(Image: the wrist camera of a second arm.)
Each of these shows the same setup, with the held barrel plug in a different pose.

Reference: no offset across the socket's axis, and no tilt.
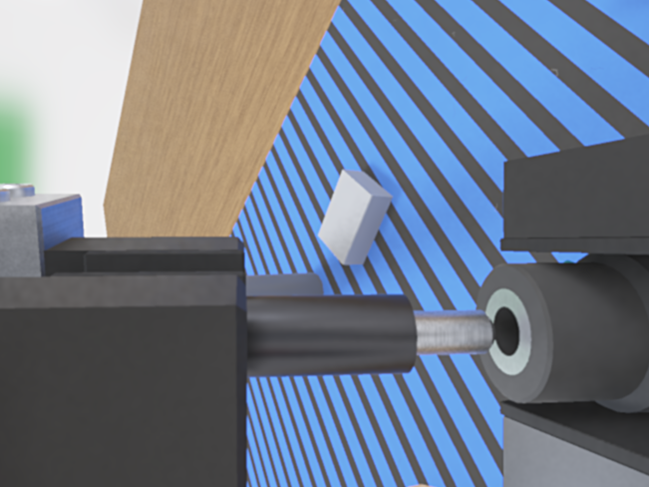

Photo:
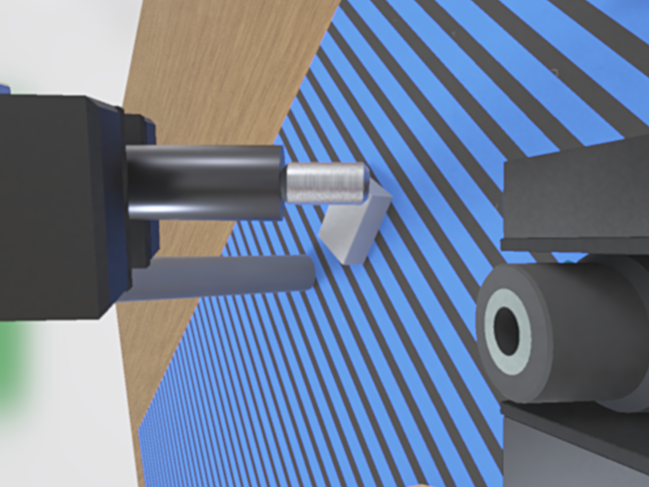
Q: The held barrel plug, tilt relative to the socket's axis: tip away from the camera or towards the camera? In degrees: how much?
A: Towards, 10 deg

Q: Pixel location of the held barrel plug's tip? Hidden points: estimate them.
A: (368, 183)

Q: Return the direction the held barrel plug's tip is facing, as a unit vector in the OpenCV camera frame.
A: [1.00, 0.02, -0.10]

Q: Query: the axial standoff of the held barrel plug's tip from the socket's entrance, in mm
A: 17.5 mm

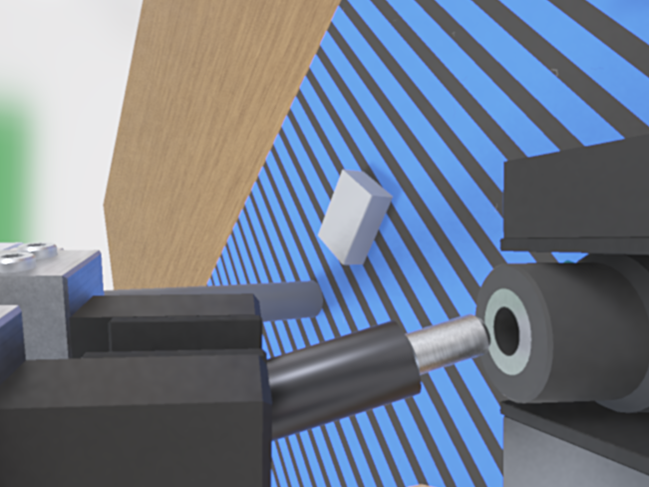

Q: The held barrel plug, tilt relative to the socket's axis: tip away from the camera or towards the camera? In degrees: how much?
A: Towards, 4 deg

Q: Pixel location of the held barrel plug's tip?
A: (482, 331)

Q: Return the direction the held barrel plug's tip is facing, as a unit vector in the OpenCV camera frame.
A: [0.96, -0.28, 0.06]

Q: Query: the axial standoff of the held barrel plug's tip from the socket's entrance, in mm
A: 2.0 mm

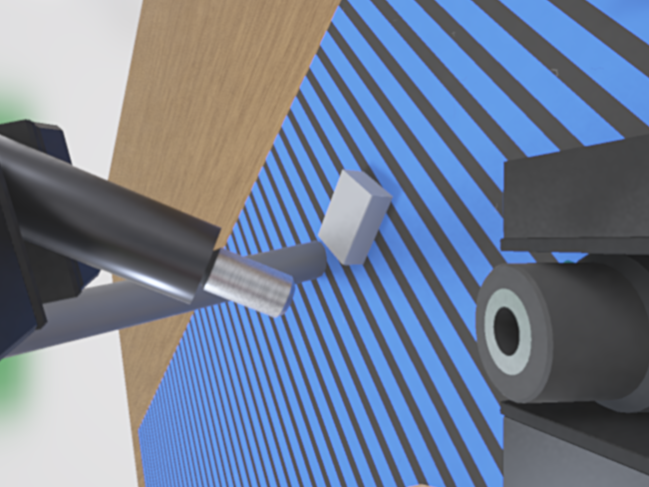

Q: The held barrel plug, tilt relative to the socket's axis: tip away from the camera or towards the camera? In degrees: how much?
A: Away, 8 deg

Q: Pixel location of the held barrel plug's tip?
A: (289, 299)

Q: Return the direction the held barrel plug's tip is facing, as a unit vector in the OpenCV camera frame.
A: [0.91, 0.38, 0.15]

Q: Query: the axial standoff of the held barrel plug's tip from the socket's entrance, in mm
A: 27.9 mm

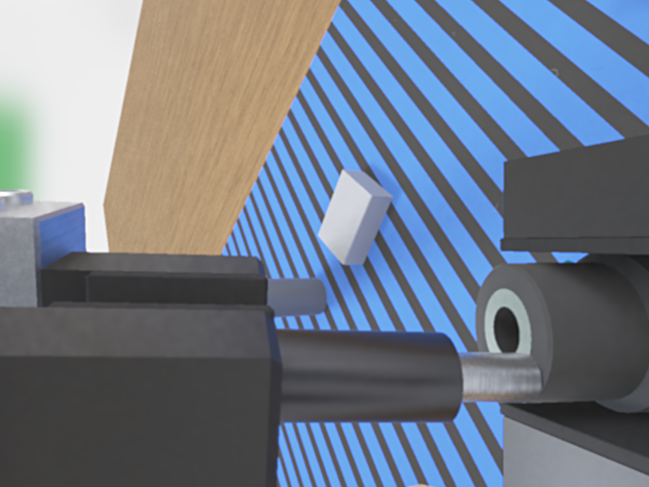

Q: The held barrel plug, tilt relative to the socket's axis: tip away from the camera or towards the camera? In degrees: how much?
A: Away, 3 deg

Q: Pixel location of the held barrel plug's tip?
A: (532, 377)

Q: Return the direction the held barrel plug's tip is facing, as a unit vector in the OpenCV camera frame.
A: [0.99, 0.04, 0.12]

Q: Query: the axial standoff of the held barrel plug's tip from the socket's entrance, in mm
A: 0.3 mm

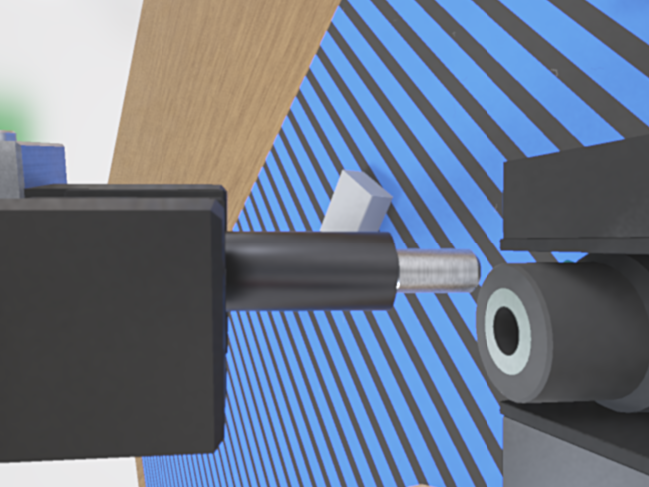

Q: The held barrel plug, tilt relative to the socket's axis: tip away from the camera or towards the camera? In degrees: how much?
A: Towards, 2 deg

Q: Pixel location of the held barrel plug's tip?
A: (474, 270)

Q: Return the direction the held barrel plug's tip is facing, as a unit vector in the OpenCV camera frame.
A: [1.00, 0.00, 0.04]

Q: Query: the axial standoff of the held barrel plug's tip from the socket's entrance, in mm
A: 4.8 mm
